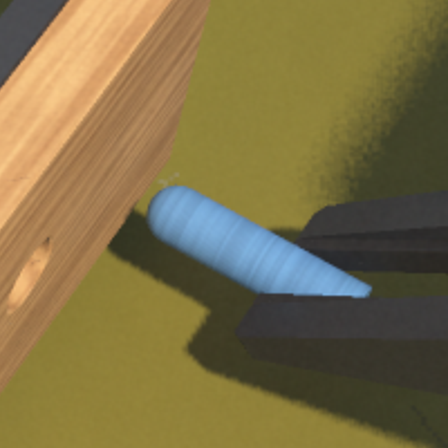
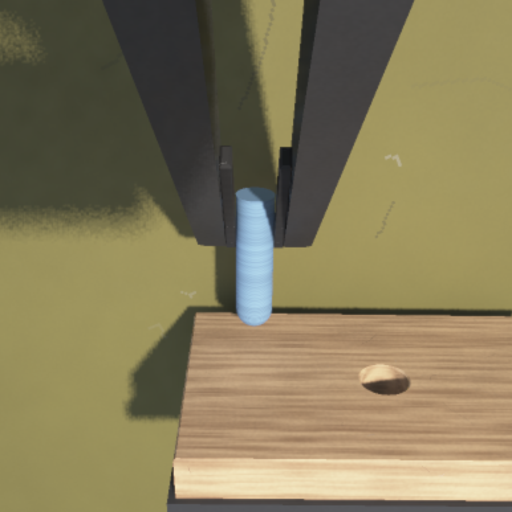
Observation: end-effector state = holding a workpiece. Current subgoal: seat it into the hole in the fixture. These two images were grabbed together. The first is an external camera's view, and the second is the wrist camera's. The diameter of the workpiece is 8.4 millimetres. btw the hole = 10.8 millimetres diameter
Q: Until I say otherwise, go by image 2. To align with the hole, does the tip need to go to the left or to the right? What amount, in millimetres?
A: 31 mm right
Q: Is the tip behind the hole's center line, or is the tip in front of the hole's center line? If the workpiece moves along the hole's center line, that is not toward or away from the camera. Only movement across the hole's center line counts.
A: behind
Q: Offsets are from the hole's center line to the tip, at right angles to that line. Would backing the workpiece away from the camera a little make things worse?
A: Yes
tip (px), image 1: (151, 201)
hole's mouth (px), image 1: (30, 275)
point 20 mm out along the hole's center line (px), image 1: (164, 352)
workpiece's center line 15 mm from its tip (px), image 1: (245, 252)
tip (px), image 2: (253, 323)
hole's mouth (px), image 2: (384, 379)
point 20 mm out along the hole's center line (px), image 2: (395, 301)
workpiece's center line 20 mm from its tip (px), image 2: (254, 246)
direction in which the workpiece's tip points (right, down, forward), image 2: [-0.02, 0.83, 0.56]
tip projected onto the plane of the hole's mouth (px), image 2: (253, 336)
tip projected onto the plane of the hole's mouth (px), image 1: (128, 188)
